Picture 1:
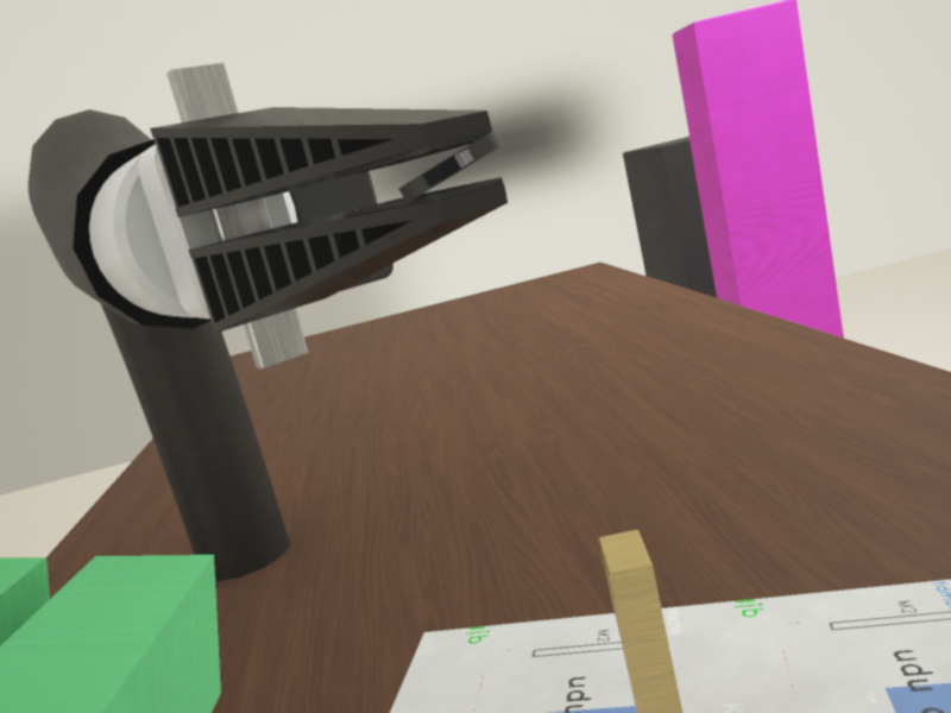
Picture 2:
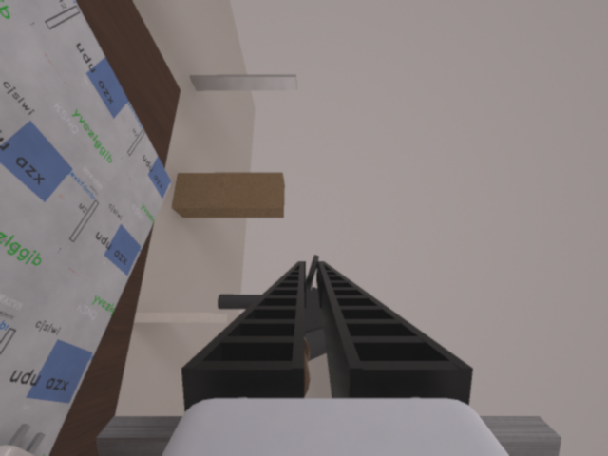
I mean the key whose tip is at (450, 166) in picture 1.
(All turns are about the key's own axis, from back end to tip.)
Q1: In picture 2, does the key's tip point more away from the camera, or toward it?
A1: away
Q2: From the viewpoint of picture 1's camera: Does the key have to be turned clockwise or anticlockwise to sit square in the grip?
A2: clockwise
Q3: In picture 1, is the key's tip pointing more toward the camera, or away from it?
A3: toward
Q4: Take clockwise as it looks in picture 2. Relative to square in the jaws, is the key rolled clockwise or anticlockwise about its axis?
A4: clockwise
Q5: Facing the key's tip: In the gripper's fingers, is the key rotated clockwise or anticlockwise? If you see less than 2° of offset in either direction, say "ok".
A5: anticlockwise
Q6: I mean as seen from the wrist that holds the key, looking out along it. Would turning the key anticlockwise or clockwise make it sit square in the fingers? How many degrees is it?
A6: anticlockwise, 17°
